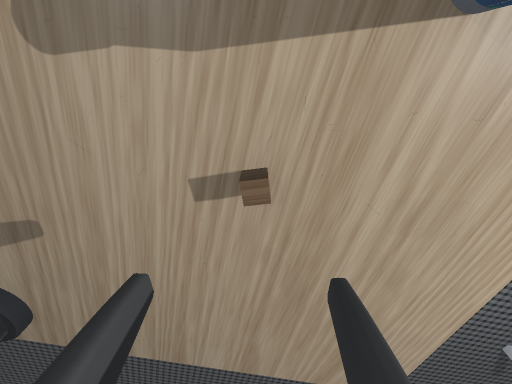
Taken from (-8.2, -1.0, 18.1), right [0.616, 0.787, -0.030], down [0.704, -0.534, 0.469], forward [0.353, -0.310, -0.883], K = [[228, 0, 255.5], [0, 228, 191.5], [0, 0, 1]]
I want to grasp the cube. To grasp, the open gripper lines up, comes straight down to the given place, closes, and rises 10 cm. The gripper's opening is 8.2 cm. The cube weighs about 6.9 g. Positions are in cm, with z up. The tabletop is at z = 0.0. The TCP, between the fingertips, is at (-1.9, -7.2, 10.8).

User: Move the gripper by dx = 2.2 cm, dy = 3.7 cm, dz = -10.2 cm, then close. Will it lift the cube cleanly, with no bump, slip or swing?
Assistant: No.
